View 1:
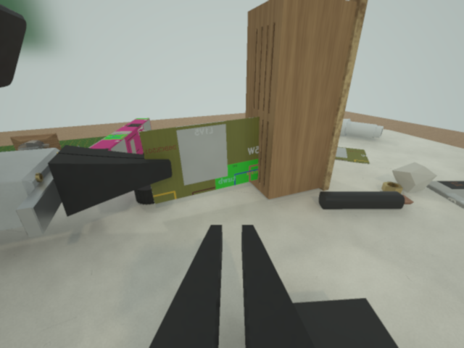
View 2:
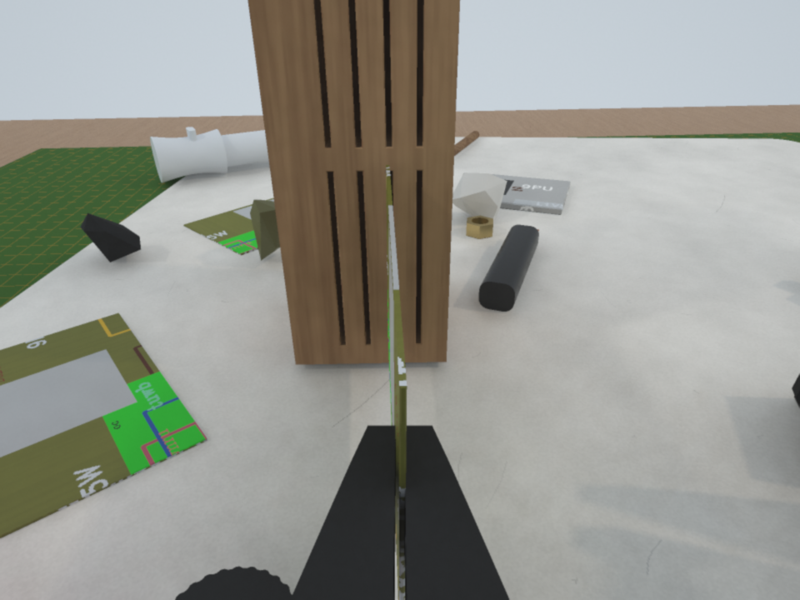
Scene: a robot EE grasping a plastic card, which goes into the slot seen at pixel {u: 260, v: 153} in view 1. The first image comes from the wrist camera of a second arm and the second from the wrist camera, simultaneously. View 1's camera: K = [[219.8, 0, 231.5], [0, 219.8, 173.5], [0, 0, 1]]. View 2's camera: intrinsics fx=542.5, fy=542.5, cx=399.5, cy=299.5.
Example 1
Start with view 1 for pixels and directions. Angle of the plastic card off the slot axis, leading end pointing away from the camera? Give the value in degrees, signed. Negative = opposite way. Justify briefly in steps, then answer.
If it were straight, the plastic card would be seen about 63° from end-on
It's seen about 62° from end-on
Its rear end leans 63 - 62 = 1° closer to the camera, so its leading end points farther from the camera
Answer: 1
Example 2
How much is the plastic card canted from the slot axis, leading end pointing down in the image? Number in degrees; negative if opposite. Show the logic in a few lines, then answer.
Leading end at (258, 150)
50 mm back along its center line: (198, 161)
If it were straight, that would be at (198, 158)
The difference has a component of 2.7 px down in the image
At about 1.36 px/mm, that's 2.7 / 1.36 = 2.0 mm
Its rear end leans asin(2.0 / 50) = 2° that way, so its leading end points up in the image
Answer: -2
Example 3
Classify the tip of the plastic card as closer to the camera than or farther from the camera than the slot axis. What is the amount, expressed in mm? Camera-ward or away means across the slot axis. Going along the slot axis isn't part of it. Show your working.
View 1: leading end at (258, 150), slot at (260, 153)
View 2: leading end at (388, 259), slot at (391, 265)
Let g be the gap along the axis, d the offset away from view 1's camera, and s the offset downward in view 1
s ≈ -3.0 mm
In view 1 it looks 1.6 mm out along the axis: 0.89 g + 0.47 d = 1.6
In view 2 it looks -0.8 mm across the axis (right is positive): -0.92 d + 0.38 s = -0.8
Solving: g = 2.0 mm, d = -0.4 mm
Answer: closer, 0.4 mm
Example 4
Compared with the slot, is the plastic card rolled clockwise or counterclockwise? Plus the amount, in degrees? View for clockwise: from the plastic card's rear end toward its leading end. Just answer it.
clockwise, 1°
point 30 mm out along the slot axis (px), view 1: (226, 158)
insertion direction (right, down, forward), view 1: [0.93, -0.16, 0.33]
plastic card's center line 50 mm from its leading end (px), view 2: (394, 372)
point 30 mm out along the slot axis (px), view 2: (392, 320)
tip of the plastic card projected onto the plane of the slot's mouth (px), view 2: (388, 256)
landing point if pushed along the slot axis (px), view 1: (260, 149)
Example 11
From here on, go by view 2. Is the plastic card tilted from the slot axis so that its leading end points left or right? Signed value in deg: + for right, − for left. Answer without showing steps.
-1
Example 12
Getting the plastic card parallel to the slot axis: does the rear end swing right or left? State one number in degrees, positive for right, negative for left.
-1
